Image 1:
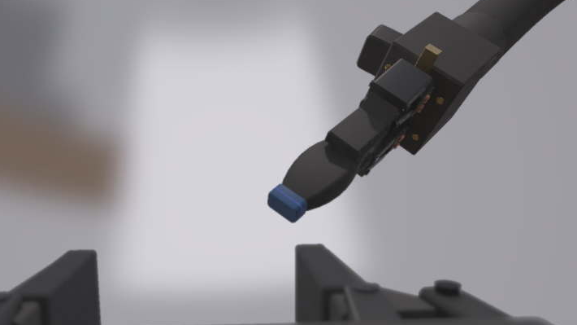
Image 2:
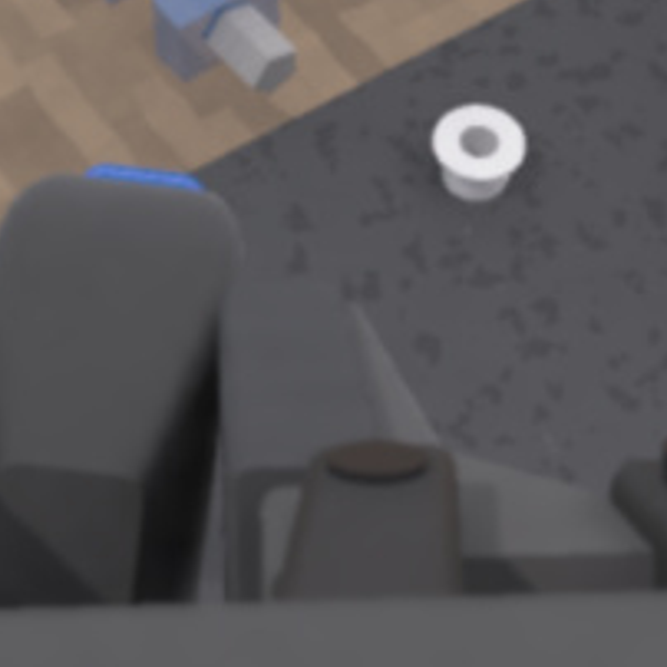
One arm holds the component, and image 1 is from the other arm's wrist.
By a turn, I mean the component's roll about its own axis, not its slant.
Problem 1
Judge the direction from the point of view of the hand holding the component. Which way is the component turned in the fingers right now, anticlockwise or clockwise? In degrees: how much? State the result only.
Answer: 9° clockwise
